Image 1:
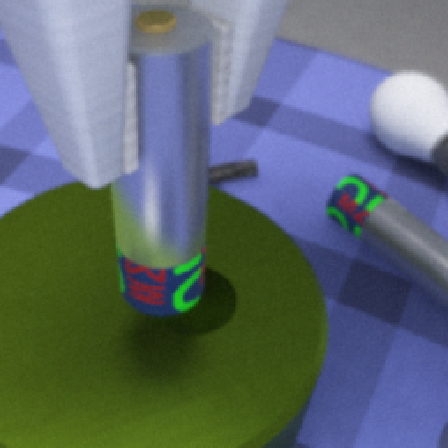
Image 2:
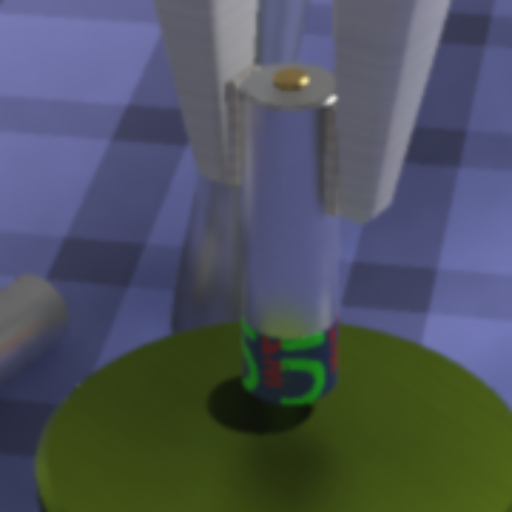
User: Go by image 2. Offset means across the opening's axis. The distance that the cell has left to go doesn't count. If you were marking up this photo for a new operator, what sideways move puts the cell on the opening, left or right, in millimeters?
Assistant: Left, 4.5 mm

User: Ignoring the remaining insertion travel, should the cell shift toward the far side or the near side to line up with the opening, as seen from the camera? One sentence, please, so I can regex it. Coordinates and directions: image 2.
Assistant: It should shift toward the far side.

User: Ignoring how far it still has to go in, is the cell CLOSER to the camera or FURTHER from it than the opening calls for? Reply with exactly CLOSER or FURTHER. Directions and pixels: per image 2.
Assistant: CLOSER

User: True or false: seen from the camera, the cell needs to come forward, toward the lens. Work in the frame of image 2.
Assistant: False
